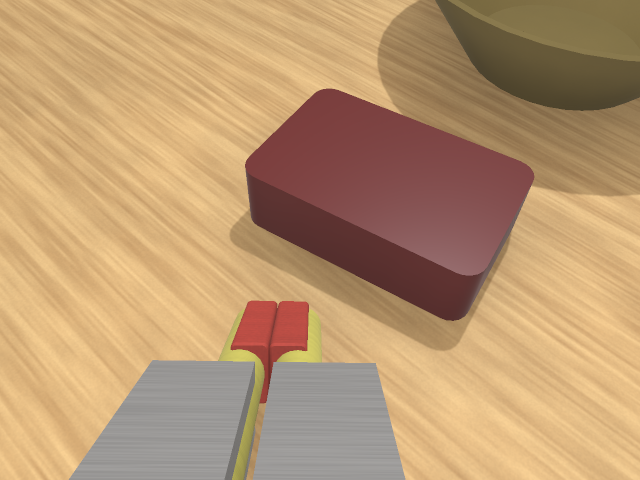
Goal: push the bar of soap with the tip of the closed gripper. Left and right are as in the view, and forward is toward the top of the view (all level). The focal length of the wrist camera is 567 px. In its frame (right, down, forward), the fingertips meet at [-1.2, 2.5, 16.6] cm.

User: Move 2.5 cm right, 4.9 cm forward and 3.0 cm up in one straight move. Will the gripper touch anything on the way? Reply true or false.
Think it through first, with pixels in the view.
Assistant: Path of the gripper's tip: [278, 325] to [364, 135]
Height above the table: 1.6 cm to 4.6 cm
Nothing is in the way.
Answer: false
